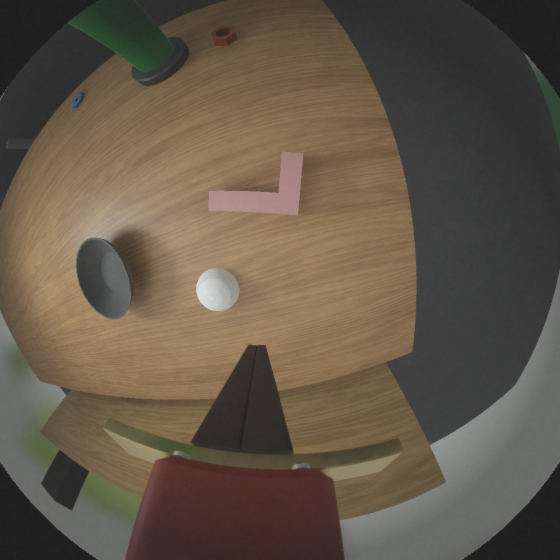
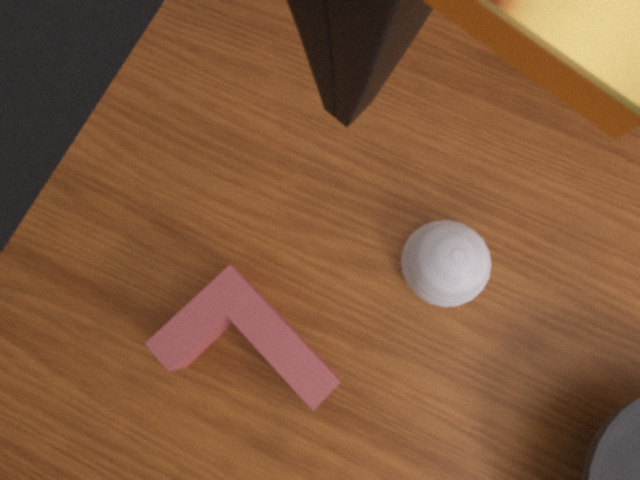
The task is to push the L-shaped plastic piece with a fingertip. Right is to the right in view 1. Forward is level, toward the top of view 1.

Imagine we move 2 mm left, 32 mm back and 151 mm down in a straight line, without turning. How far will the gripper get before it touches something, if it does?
All the way
